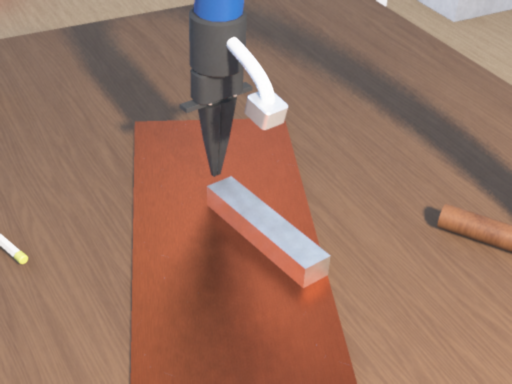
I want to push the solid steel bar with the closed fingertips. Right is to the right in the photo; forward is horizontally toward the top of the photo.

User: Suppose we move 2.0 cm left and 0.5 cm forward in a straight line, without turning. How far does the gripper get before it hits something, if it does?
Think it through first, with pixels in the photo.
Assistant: Path of the gripper's tip: (215, 175) to (199, 171)
Height above the table: 2.1 cm to 2.1 cm
Nothing is in the way.
Answer: All the way
